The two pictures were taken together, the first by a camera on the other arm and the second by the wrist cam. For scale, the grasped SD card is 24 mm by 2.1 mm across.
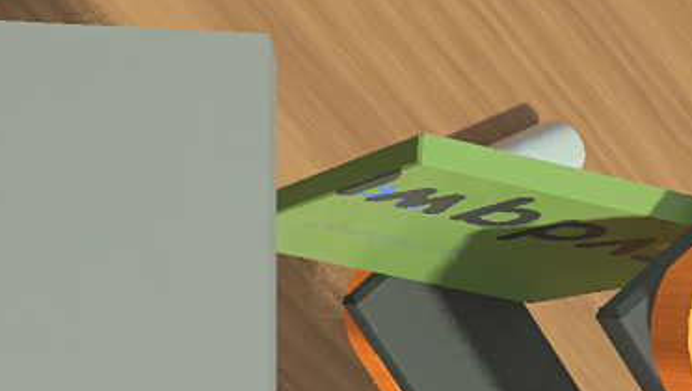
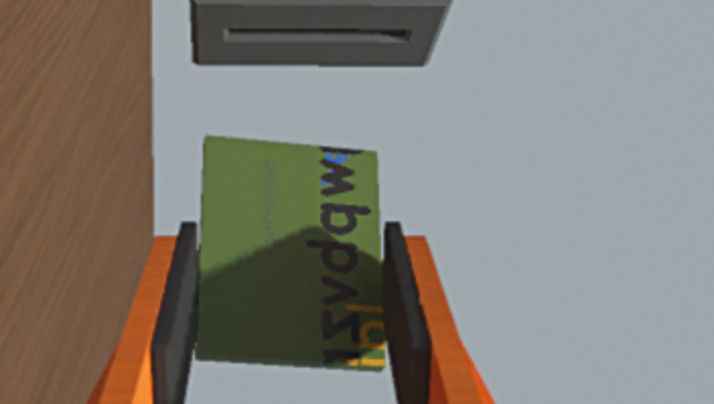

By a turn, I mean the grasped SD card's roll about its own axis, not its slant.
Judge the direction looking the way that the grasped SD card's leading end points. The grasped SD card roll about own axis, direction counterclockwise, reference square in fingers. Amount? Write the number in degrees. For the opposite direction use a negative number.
-10.1
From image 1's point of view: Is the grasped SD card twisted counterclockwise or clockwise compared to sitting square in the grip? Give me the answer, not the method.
counterclockwise
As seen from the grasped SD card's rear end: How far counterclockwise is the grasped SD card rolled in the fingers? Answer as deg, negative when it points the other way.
-10.1
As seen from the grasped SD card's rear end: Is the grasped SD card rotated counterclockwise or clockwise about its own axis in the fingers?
clockwise
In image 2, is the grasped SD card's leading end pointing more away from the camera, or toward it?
away
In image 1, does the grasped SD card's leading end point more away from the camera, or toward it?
toward
